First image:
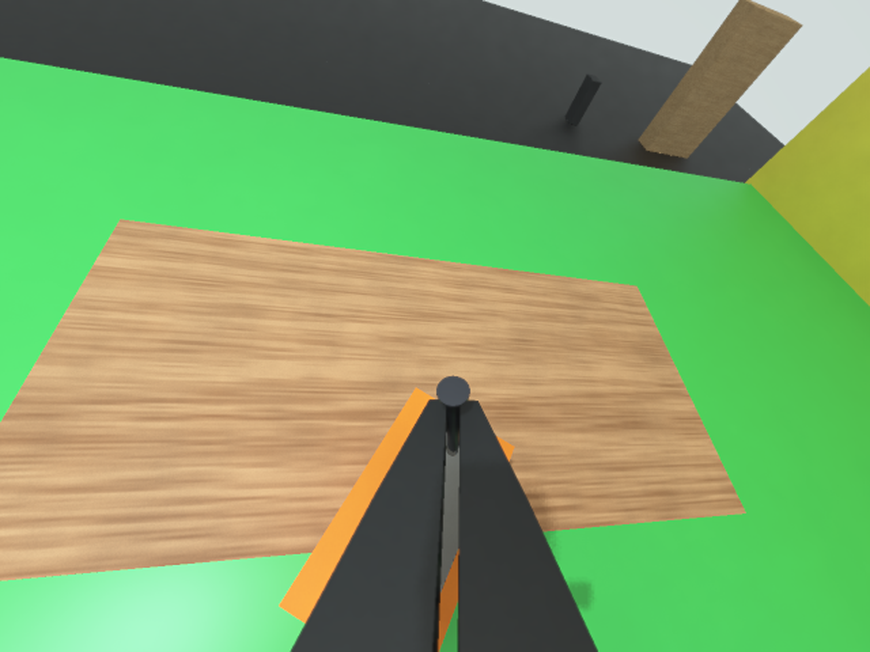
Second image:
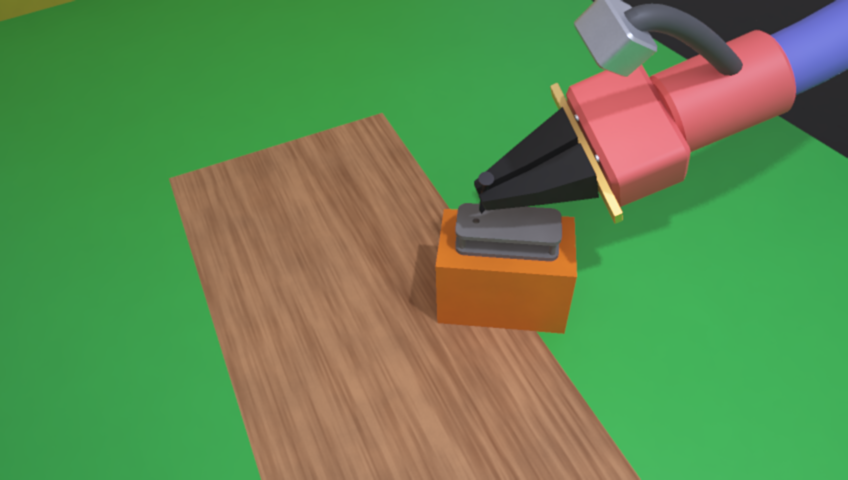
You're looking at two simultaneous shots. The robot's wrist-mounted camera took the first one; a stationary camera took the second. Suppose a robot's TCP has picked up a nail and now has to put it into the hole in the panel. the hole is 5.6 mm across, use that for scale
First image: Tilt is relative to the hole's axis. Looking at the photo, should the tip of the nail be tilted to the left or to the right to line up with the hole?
To the left.
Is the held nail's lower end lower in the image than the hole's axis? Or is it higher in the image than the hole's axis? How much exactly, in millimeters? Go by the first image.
3.3 mm lower
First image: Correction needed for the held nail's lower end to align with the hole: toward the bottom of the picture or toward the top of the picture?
Up
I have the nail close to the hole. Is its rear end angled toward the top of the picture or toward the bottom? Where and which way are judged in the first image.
Top
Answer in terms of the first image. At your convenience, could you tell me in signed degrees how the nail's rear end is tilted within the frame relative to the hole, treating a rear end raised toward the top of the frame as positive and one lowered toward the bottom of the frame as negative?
+4.9°
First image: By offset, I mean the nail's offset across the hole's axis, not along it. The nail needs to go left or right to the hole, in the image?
Right
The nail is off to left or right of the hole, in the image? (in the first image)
Left
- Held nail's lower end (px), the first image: (453, 451)
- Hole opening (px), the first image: (452, 449)
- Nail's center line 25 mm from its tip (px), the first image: (453, 426)
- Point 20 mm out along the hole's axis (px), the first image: (465, 436)
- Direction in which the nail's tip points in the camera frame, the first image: [0.01, 0.64, 0.77]
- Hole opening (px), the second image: (476, 220)
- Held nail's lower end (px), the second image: (481, 213)
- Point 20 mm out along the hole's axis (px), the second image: (476, 202)
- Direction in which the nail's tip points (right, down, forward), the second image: [0.02, 0.42, 0.91]
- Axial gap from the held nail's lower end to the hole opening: 8.8 mm
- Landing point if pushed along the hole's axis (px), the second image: (481, 221)
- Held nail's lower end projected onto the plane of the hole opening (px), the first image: (447, 456)
